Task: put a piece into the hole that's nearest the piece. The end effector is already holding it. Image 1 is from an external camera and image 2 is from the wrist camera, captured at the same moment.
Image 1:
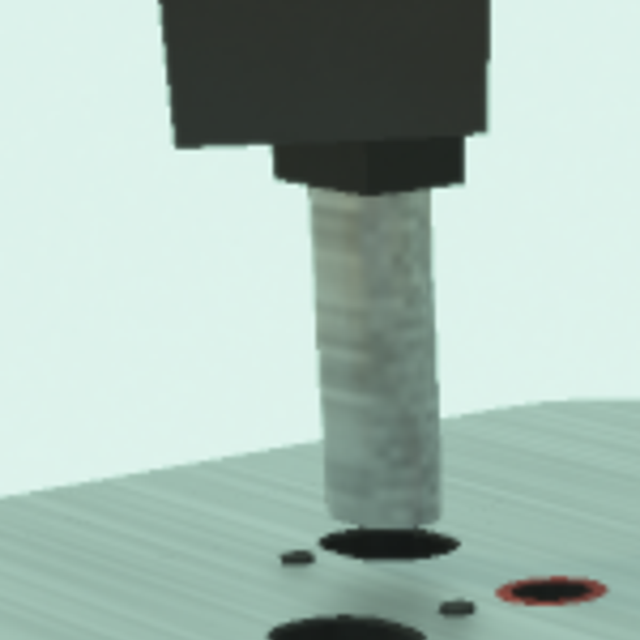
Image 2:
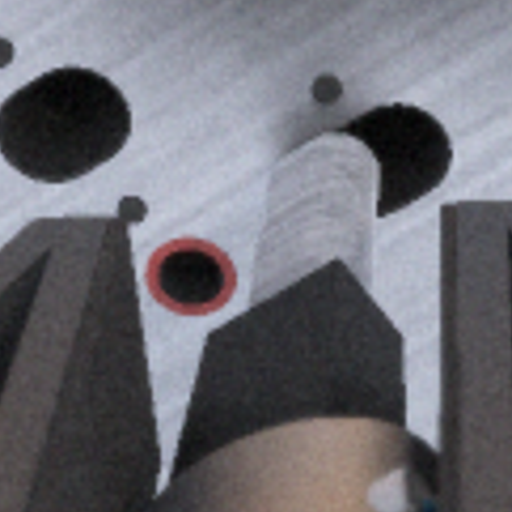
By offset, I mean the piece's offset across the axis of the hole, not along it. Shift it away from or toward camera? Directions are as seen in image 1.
Away
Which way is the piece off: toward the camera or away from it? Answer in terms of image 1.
Toward the camera, 4 mm.
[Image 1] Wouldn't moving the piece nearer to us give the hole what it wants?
No
